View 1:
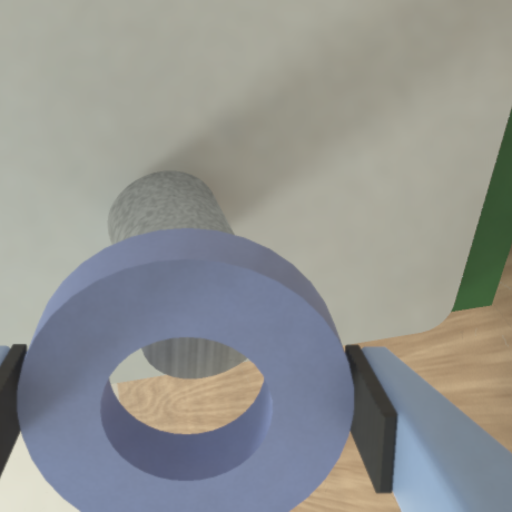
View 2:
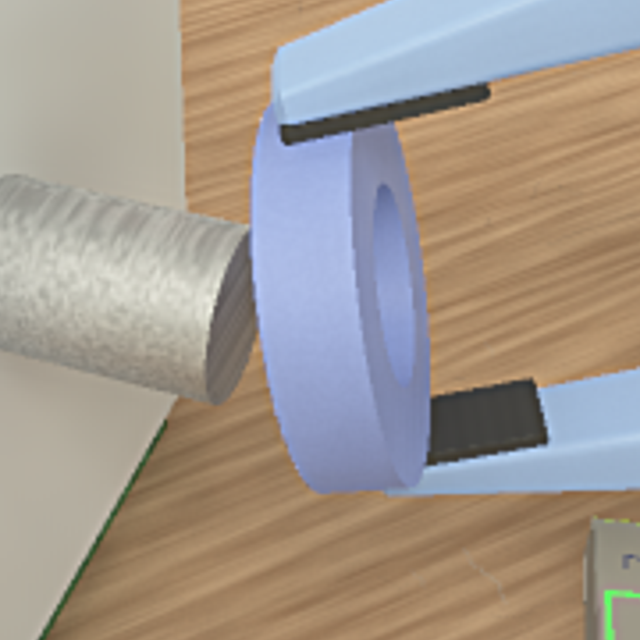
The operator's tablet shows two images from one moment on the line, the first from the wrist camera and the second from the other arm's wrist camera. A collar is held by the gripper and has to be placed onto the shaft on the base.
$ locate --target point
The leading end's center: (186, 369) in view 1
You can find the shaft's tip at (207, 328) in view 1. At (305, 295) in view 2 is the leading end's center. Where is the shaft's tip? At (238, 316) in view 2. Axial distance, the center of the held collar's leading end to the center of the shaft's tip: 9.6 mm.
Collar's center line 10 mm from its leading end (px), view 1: (186, 403)
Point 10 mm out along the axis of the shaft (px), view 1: (222, 366)
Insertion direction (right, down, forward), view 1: [-0.27, -0.53, 0.80]
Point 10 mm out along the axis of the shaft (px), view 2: (306, 332)
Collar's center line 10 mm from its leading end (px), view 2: (378, 287)
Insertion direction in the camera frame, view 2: [-0.93, -0.23, 0.30]
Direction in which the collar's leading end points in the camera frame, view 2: [-0.95, 0.10, 0.31]
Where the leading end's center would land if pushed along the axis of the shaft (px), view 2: (238, 280)
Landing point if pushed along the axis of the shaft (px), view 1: (174, 332)
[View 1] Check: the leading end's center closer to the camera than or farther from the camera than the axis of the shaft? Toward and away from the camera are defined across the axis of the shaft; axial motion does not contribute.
Closer
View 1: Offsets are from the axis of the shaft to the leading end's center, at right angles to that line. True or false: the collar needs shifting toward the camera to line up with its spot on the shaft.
False
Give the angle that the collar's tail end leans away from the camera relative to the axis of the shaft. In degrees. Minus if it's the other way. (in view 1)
-15.9
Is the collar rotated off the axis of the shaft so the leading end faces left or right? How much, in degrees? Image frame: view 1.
10.3° right
